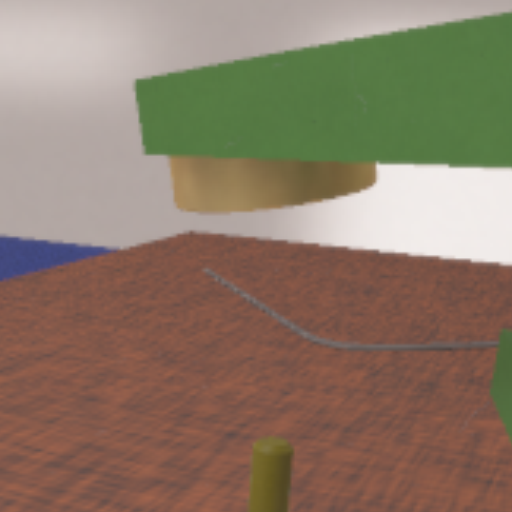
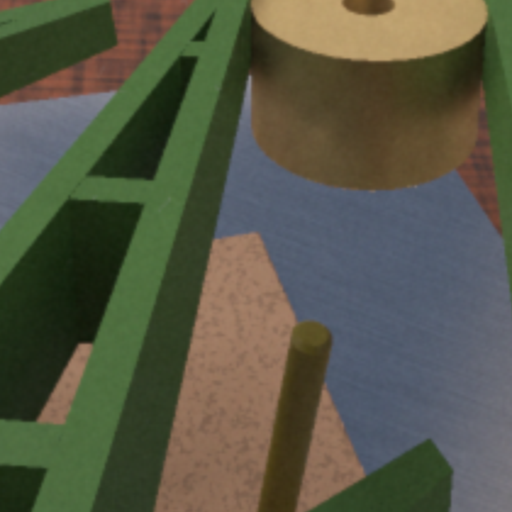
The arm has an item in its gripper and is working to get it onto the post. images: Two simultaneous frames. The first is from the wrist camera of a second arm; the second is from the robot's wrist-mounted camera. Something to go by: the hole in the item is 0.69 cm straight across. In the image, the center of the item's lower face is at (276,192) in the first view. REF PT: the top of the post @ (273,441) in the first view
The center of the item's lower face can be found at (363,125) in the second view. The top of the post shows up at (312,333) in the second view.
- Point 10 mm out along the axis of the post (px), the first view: (278,377)
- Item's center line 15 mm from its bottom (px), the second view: (367,23)
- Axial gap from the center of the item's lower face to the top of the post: 36.9 mm
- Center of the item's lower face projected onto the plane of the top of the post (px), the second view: (322,319)
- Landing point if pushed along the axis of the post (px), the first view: (262,435)

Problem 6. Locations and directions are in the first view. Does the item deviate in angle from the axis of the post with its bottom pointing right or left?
Right

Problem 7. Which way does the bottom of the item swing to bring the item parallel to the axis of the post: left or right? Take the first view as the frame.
Left

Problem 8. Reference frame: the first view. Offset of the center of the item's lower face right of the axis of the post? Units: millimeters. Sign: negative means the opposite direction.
-1.8

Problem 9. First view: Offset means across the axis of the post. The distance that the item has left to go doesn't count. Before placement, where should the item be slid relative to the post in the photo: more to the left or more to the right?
It should be slid more to the right.

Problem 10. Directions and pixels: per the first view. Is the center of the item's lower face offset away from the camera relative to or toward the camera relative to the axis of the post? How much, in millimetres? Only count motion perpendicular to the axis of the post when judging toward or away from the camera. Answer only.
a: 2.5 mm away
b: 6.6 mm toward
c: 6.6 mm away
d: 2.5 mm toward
a

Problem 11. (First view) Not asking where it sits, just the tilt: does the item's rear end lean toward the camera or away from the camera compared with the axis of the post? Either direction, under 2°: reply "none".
Toward

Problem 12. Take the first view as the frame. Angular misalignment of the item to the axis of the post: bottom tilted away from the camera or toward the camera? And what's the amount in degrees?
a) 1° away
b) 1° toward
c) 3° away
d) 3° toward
c
